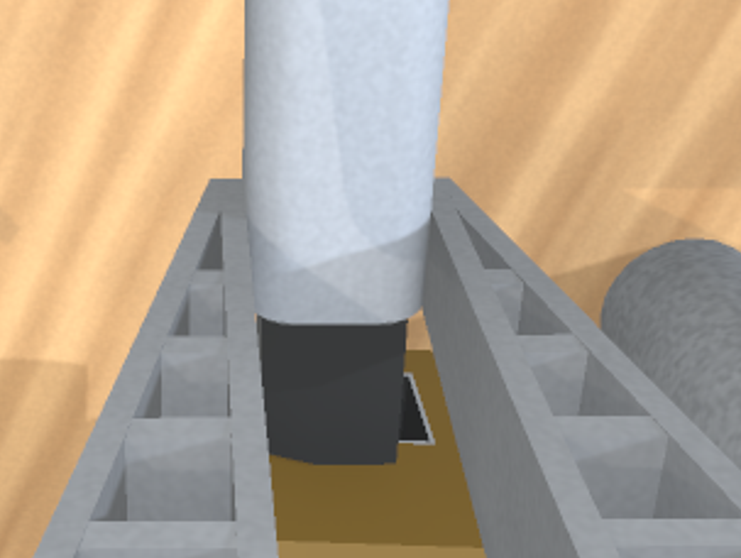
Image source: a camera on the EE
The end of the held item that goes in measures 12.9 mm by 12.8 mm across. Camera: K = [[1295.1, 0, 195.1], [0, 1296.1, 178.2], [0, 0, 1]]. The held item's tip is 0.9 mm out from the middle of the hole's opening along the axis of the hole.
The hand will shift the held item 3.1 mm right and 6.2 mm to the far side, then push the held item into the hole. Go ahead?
No. Tilt the held item's tail end 2° right and 6° to the far side, pivoting on its tip. Then make that move, and guide it straight in.
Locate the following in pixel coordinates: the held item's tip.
(322, 424)
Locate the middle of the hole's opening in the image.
(355, 404)
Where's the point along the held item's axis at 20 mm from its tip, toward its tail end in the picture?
(330, 248)
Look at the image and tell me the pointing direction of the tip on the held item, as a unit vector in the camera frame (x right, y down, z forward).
[0.00, 0.90, 0.44]
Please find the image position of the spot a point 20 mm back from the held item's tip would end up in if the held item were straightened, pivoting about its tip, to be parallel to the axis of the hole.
(339, 240)
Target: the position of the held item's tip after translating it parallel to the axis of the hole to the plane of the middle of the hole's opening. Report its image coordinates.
(321, 432)
